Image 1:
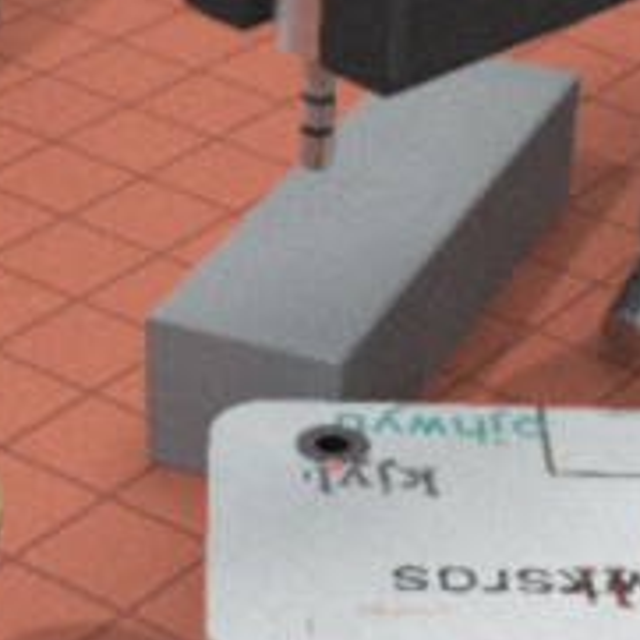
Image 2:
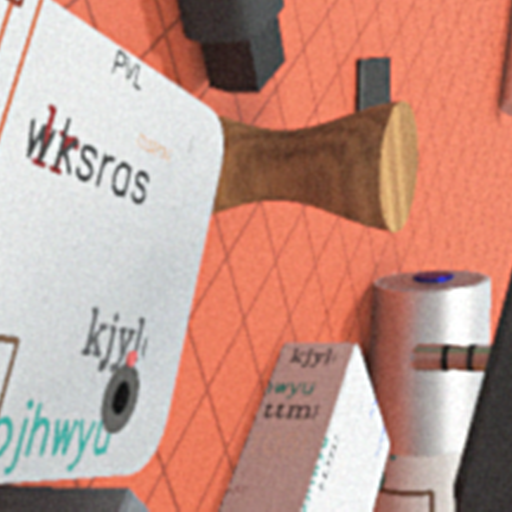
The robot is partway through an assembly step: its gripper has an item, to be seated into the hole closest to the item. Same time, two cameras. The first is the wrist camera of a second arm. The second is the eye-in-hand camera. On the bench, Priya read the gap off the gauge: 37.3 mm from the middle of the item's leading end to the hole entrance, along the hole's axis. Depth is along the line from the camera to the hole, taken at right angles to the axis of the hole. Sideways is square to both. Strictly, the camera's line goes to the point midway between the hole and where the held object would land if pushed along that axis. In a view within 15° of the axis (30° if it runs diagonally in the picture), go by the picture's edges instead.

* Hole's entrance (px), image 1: (332,444)
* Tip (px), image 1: (315,167)
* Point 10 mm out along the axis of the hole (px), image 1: (336,368)
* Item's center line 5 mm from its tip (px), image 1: (317,122)
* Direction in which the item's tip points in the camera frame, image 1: [-0.08, 0.81, 0.58]
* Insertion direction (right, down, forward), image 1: [-0.08, 0.81, 0.58]
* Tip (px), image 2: (412,357)
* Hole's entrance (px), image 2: (120,397)
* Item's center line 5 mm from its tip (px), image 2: (449,357)
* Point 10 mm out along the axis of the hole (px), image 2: (195,398)
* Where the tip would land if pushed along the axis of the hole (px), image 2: (143,355)
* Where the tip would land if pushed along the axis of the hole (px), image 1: (303,470)
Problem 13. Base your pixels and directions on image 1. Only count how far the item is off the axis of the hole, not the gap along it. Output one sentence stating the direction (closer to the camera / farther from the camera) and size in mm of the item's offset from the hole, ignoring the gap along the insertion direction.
The item is 5.7 mm closer to the camera.
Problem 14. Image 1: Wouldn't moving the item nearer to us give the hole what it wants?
No
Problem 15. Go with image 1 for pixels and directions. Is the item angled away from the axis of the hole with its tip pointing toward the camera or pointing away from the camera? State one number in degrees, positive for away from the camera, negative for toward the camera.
0.0
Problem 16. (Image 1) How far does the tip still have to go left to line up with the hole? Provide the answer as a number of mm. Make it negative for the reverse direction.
-3.1
